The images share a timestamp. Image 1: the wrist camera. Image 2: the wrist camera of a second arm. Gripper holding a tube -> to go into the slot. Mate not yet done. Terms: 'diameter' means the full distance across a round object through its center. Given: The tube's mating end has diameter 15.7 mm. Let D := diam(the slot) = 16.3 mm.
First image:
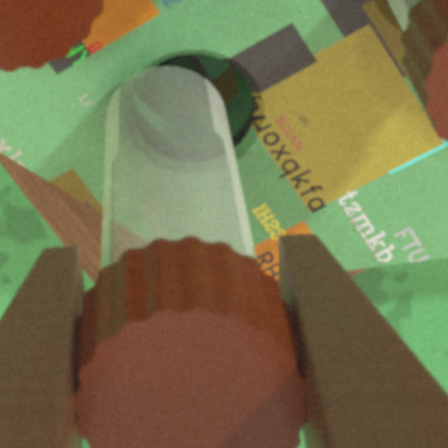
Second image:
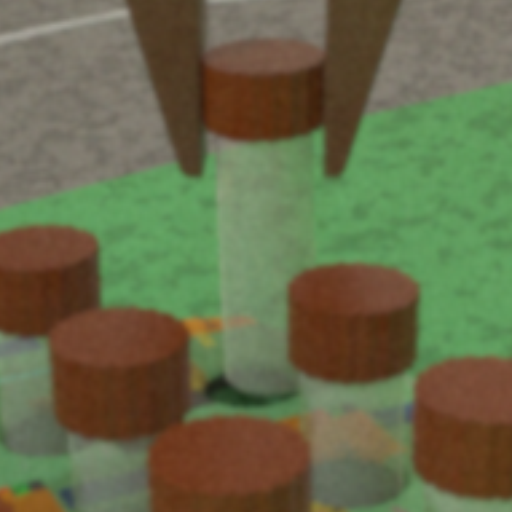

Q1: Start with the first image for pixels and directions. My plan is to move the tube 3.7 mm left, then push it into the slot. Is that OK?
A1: No. That move goes the wrong way. Tilt the tube's tail end 3° away from the camera, pivoting on its tip. Move the tube 3.7 mm right. Then slide it straight in.

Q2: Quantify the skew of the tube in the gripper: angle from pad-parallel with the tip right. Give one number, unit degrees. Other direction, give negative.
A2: -1
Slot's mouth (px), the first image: [193, 113]
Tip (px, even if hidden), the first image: [165, 118]
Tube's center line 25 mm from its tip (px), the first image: [173, 213]
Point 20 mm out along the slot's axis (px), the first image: [200, 192]
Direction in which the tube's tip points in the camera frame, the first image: [0.05, -0.34, 0.94]
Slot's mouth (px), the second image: [250, 383]
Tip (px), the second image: [271, 375]
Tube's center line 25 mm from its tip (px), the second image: [266, 242]
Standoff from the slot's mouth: 1.6 mm
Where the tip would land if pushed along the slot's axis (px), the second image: [271, 384]
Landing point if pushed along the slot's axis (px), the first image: [165, 112]
